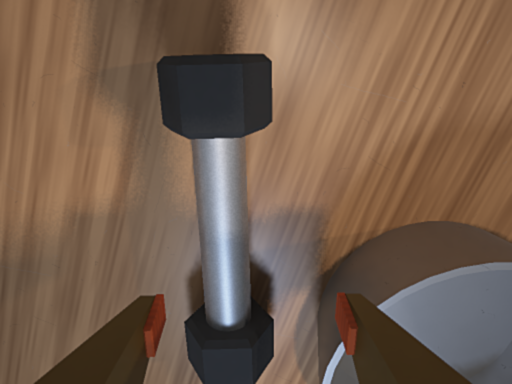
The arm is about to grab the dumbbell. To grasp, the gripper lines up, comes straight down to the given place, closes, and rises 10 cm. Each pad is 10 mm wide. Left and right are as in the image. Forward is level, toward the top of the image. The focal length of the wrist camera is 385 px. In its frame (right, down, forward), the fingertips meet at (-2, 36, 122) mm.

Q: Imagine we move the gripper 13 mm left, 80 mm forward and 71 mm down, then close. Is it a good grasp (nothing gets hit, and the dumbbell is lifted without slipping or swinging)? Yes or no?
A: No

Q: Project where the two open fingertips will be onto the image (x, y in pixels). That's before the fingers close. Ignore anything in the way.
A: (152, 39) and (282, 39)

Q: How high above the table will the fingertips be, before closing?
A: 18 mm
